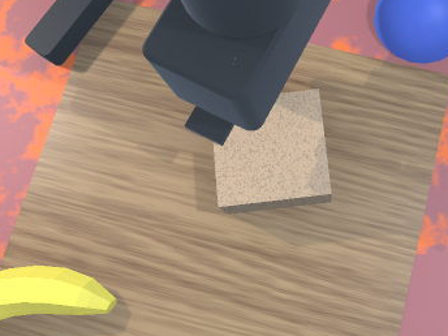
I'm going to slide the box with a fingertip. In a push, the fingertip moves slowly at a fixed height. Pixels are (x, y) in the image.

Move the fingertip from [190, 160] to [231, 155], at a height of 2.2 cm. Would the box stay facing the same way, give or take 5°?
Yes
